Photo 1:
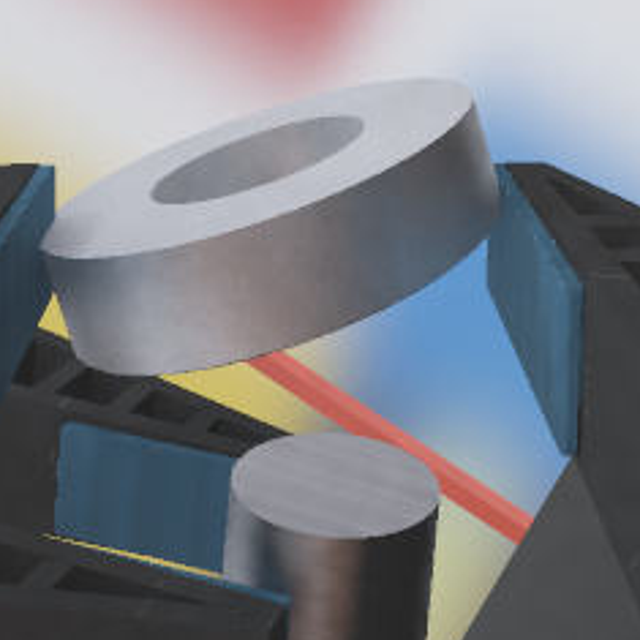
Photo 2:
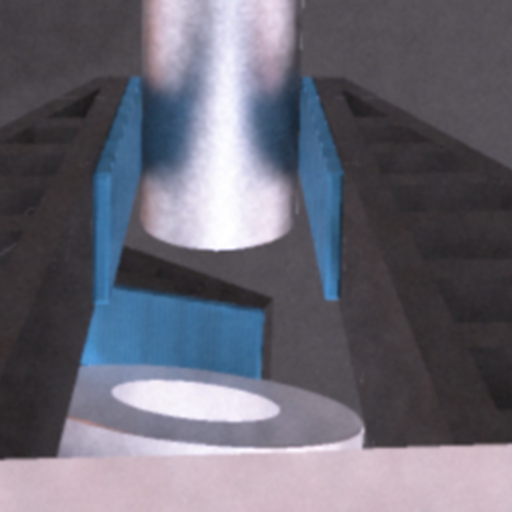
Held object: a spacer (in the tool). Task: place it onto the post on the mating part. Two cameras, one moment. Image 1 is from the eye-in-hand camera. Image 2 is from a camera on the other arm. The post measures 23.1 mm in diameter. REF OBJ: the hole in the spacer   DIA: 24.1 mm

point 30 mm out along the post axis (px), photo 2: [215, 409]
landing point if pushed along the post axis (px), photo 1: [272, 480]
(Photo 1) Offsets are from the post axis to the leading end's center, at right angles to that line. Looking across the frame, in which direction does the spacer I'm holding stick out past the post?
To the left.
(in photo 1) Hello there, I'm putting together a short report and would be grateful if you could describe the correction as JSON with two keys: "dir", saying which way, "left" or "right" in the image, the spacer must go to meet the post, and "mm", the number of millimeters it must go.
{"dir": "right", "mm": 7.0}
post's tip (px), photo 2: [219, 215]
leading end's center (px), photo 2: [196, 399]
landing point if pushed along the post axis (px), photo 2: [199, 233]
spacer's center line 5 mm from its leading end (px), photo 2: [190, 438]
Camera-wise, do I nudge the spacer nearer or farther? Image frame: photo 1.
farther
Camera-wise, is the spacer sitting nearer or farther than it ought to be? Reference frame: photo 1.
nearer
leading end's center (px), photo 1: [291, 261]
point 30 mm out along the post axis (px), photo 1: [359, 214]
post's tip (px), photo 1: [335, 481]
